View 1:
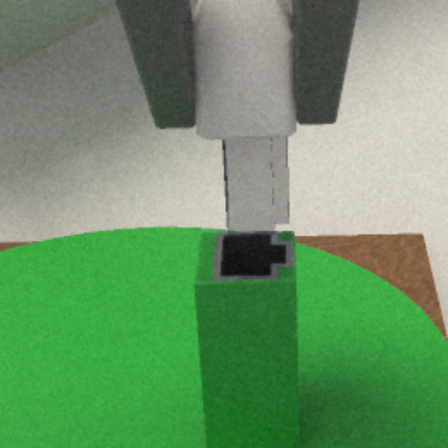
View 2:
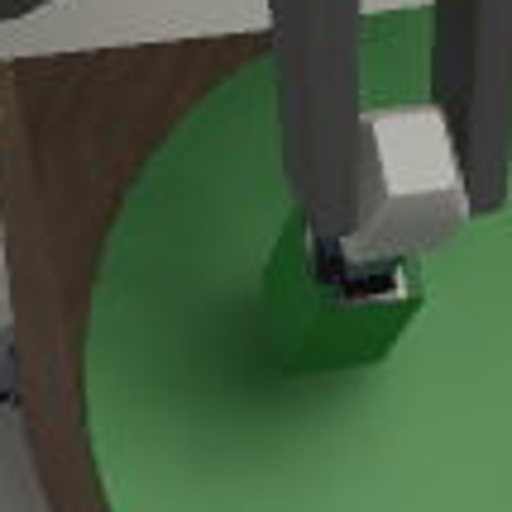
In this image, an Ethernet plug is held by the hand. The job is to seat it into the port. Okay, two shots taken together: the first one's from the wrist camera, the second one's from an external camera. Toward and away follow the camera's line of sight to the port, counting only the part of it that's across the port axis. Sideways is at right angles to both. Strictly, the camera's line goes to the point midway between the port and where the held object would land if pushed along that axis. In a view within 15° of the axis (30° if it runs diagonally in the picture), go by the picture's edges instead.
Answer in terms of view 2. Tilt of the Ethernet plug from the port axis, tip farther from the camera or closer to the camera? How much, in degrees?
farther, 1°

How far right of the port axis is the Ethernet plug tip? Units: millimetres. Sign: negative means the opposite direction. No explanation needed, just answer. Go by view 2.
-1.0

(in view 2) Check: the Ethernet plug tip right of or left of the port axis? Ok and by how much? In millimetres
left, 1.0 mm

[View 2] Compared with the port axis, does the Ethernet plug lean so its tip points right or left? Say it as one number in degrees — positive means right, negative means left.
-1
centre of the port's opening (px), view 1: (246, 255)
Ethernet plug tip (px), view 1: (250, 218)
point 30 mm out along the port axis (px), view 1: (237, 59)
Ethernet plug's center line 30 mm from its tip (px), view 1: (241, 12)
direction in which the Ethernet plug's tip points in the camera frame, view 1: [0.00, 0.87, 0.49]
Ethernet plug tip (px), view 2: (362, 232)
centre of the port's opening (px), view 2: (361, 249)
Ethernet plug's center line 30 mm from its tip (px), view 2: (407, 164)
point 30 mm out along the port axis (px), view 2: (404, 175)
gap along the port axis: 6.3 mm
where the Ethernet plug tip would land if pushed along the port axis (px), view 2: (353, 247)
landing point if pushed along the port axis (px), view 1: (252, 256)
